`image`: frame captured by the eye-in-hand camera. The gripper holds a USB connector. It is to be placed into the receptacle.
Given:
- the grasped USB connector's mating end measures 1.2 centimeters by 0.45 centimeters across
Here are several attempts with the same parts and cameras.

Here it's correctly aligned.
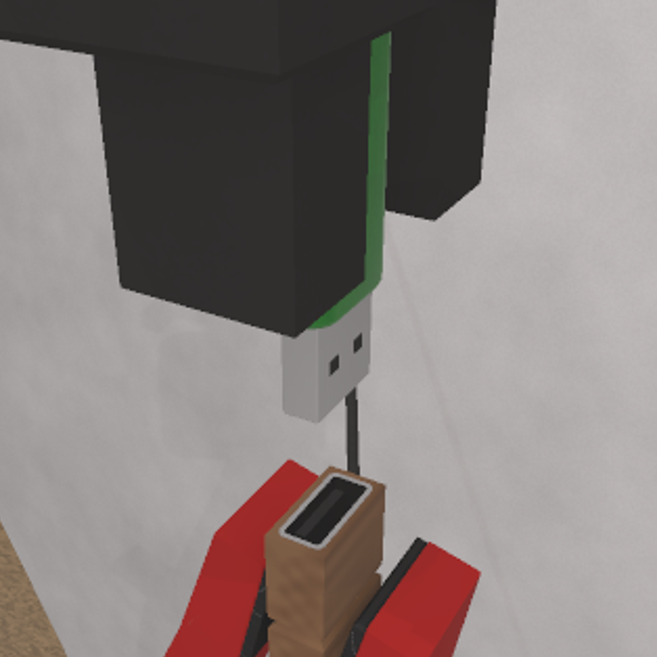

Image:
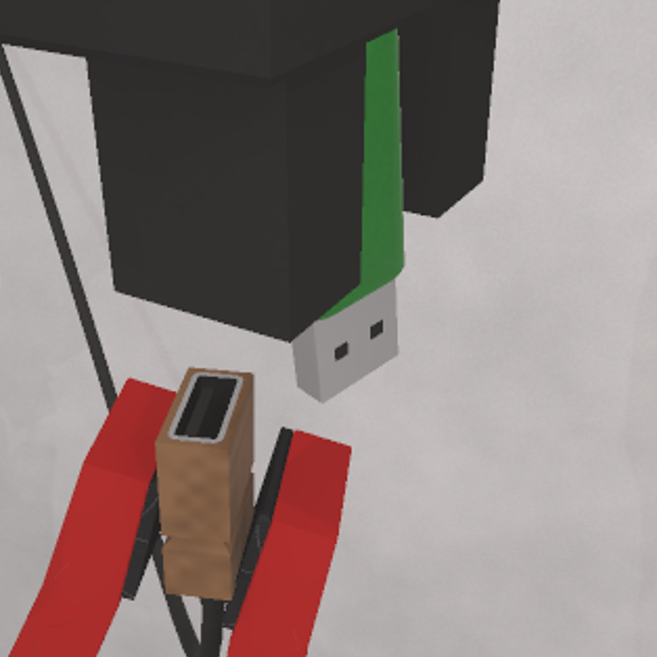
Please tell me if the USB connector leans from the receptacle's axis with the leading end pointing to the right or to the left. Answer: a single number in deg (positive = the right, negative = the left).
7
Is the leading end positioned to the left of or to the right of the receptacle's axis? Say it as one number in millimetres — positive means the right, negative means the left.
16.0
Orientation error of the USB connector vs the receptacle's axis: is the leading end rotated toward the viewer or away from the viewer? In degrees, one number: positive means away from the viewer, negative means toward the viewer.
7
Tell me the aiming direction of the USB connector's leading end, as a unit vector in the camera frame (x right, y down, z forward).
[0.08, 0.77, 0.63]

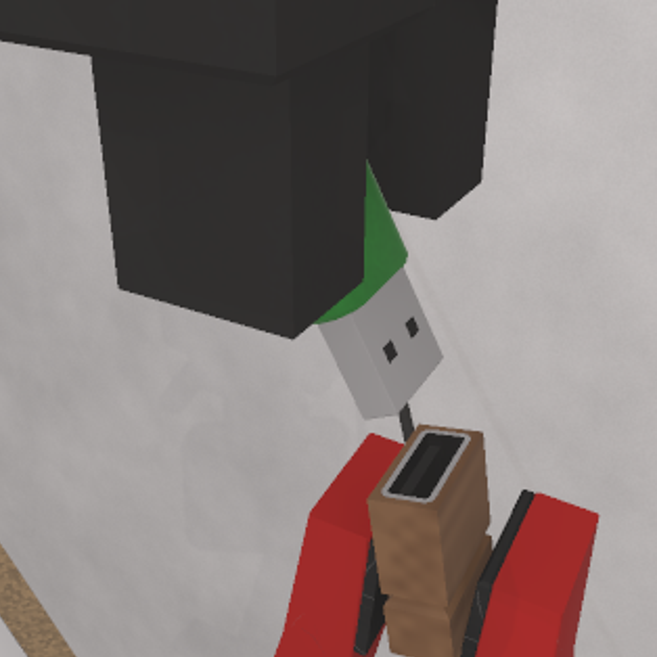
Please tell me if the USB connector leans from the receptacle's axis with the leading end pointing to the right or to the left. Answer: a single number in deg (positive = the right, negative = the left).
17
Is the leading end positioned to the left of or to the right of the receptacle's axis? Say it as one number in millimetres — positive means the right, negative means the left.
-1.4
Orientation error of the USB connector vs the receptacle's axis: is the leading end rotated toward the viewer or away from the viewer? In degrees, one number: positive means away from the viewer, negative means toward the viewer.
-7
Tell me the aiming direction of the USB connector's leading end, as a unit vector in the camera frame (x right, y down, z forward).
[0.42, 0.85, 0.31]

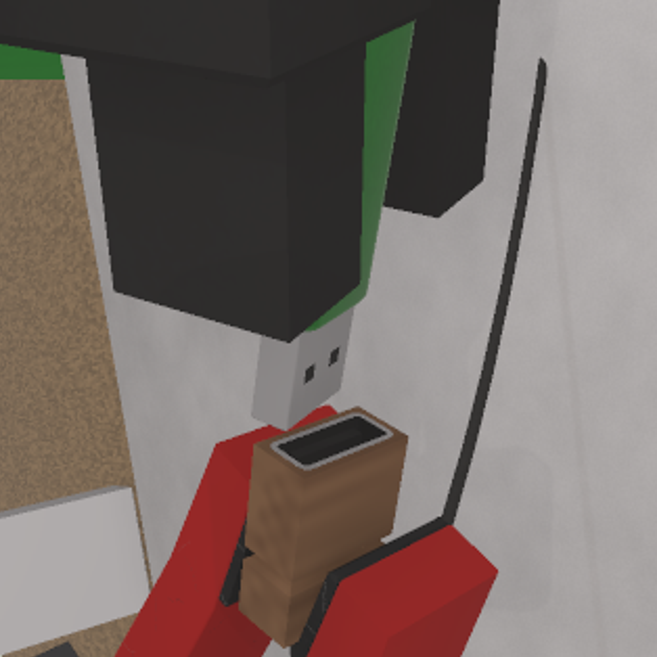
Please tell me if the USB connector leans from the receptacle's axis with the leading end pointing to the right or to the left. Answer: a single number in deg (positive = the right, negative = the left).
-2
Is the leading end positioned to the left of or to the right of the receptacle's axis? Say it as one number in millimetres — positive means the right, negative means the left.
-4.3
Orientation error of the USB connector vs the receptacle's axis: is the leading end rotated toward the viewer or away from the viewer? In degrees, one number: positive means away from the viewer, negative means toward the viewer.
2
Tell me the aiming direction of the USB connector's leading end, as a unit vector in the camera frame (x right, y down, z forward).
[-0.14, 0.87, 0.47]
